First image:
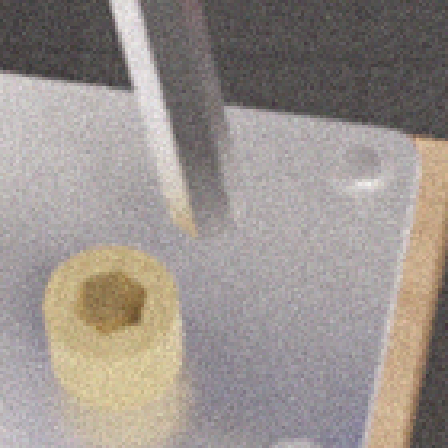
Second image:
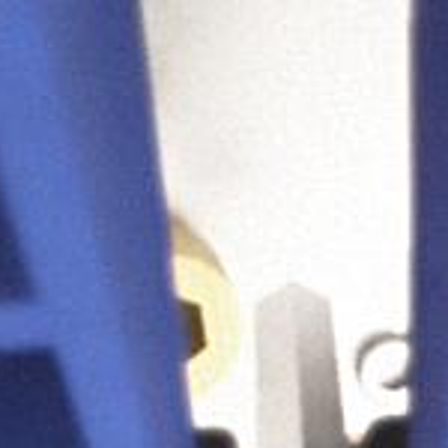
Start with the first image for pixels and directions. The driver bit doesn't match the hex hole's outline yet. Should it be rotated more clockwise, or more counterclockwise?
It should be rotated more counterclockwise.

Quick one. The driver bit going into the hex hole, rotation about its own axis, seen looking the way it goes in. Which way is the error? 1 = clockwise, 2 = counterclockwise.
1

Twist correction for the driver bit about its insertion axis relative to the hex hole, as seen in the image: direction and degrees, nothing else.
counterclockwise 4.0°

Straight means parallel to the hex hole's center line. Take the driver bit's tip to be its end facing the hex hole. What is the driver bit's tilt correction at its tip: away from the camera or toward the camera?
The tip needs 3.6° away from the camera.

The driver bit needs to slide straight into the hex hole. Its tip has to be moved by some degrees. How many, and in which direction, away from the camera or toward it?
3.6 degrees, away from the camera.

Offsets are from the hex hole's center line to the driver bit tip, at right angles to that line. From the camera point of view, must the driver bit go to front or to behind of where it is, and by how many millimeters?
To front, 0.8 mm

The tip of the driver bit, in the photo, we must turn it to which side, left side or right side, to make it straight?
left

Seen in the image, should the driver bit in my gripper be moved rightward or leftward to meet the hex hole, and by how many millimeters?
Leftward, 9.2 mm
